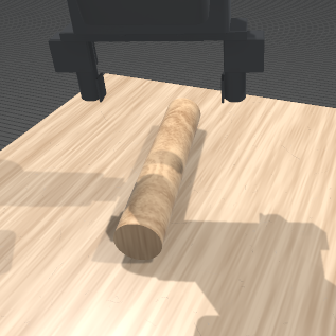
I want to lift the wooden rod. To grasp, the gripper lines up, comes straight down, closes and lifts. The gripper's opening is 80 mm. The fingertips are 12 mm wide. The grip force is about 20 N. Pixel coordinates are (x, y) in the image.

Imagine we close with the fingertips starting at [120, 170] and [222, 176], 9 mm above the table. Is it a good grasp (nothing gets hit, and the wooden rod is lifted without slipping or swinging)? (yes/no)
yes
